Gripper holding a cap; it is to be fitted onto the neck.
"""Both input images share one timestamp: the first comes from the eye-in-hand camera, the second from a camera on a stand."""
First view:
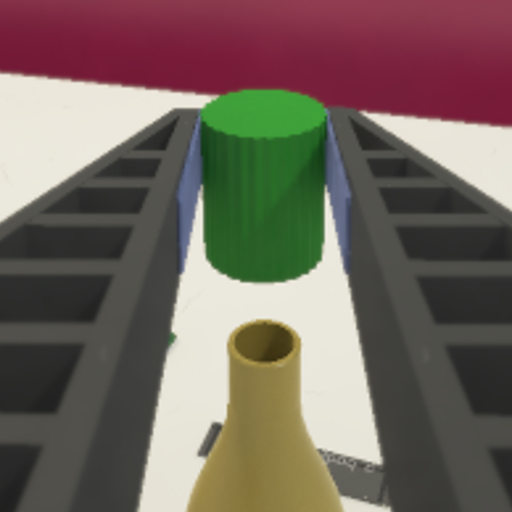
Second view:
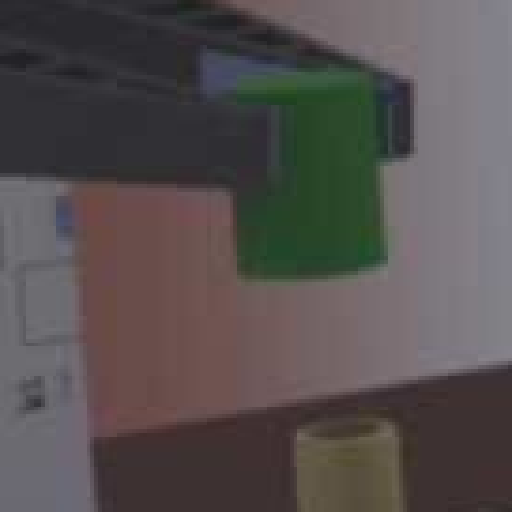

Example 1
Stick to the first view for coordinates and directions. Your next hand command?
Shift the cap 4.2 mm further from the camera. Then guide it straight on.
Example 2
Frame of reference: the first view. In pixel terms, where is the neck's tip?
(264, 341)
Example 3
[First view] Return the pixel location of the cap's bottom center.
(263, 249)
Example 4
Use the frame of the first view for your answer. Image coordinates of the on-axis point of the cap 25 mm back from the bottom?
(263, 125)
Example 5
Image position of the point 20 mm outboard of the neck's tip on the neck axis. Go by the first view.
(264, 255)
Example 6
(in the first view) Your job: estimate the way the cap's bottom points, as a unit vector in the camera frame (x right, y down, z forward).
[0.01, 0.94, 0.33]
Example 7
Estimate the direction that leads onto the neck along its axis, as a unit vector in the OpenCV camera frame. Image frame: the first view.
[0.01, 0.94, 0.33]
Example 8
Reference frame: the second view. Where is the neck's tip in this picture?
(344, 431)
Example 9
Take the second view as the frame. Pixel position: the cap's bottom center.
(312, 266)
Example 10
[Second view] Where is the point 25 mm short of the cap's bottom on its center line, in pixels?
(298, 98)
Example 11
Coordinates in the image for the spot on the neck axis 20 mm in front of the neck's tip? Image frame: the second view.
(333, 296)
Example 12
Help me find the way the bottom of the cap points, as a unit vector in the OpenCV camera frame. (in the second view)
[0.08, 0.99, 0.10]
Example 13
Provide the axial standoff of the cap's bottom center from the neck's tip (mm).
24.1 mm
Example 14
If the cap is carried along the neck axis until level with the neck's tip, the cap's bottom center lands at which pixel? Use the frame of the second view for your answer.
(325, 428)
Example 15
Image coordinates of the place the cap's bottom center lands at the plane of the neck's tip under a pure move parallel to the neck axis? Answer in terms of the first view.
(264, 356)
